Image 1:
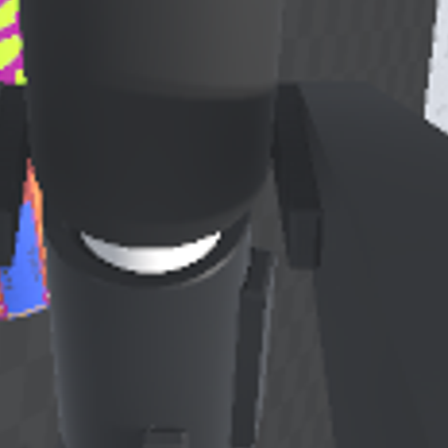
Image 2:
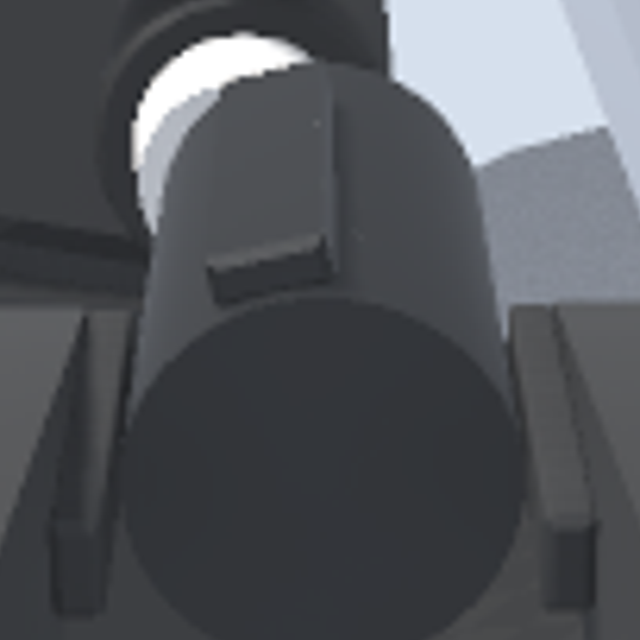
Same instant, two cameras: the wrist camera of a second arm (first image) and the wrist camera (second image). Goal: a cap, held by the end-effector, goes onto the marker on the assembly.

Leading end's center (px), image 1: (146, 202)
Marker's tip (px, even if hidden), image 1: (150, 243)
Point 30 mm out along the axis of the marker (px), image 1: (150, 415)
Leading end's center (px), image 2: (320, 217)
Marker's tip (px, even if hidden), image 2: (241, 211)
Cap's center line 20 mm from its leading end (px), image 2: (321, 345)
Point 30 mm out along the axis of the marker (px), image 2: (227, 417)
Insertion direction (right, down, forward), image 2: [-0.01, -0.39, 0.92]
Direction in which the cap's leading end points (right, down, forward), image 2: [0.00, -0.38, 0.92]
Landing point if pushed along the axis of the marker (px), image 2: (320, 216)
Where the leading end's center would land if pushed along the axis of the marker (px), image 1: (146, 200)

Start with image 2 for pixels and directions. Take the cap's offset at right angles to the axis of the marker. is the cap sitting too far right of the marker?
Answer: yes

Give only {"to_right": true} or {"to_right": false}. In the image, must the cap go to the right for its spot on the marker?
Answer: {"to_right": false}

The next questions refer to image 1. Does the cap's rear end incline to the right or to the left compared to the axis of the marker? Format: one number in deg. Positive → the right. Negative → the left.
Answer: 0
